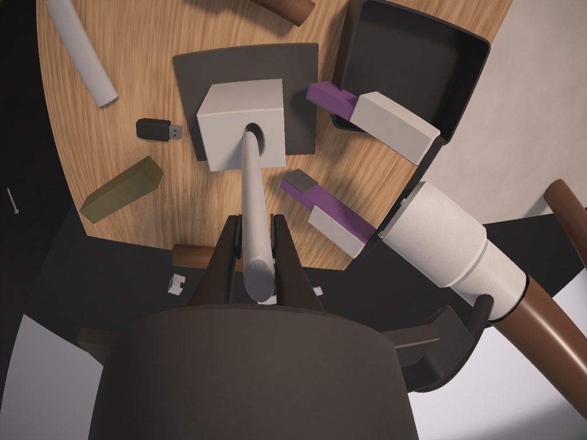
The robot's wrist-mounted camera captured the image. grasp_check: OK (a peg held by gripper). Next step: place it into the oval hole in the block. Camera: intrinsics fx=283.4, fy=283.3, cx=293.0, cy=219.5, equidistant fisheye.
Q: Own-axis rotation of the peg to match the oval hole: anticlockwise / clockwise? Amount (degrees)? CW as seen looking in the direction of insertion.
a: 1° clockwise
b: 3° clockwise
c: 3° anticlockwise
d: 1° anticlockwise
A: c

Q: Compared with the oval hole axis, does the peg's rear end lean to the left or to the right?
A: right

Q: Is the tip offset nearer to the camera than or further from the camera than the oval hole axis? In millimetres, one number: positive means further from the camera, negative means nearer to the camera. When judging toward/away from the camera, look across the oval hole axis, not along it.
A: 4.3

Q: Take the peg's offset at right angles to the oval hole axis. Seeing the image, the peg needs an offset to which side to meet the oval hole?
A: The right

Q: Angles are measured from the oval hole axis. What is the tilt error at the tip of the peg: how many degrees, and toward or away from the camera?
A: 11° away from the camera
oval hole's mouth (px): (253, 141)
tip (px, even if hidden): (250, 148)
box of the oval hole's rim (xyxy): [243, 123, 264, 158]
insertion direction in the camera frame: [-0.05, -0.75, 0.66]
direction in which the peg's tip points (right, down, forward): [-0.15, -0.61, 0.77]
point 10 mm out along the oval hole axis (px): (252, 150)
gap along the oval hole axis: 2.3 mm
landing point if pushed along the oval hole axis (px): (250, 146)
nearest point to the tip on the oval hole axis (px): (253, 143)
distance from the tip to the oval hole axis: 4.7 mm
